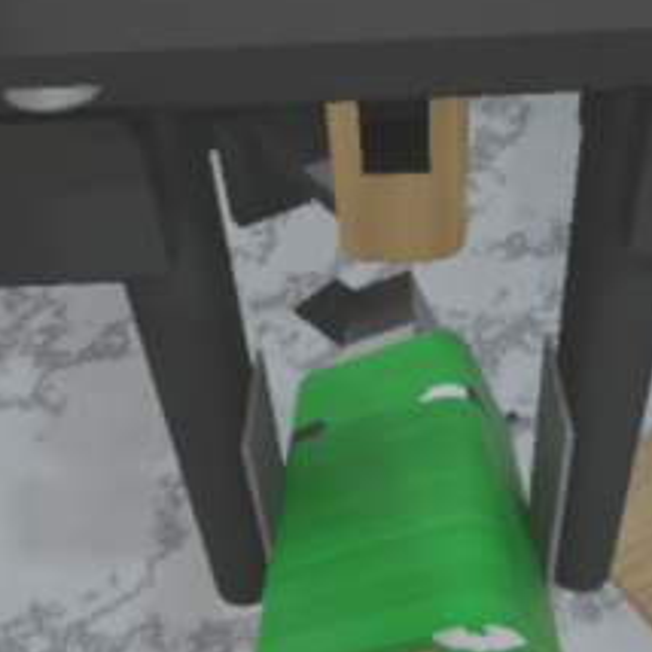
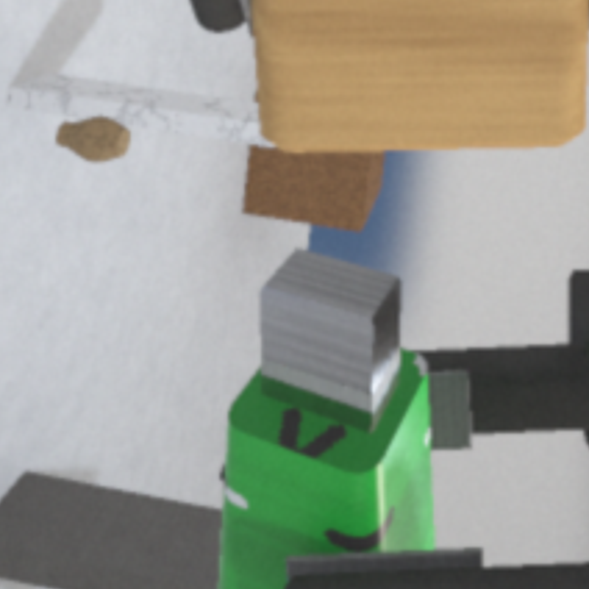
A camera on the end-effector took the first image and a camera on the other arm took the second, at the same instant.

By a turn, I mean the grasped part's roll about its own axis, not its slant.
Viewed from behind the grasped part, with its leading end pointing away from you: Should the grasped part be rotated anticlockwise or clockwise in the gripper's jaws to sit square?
Clockwise

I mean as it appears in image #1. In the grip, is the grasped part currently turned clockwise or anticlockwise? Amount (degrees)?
Anticlockwise, 21 degrees

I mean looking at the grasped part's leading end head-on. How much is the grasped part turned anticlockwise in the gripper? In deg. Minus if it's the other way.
-21

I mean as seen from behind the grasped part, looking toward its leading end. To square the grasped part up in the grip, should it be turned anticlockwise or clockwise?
Clockwise
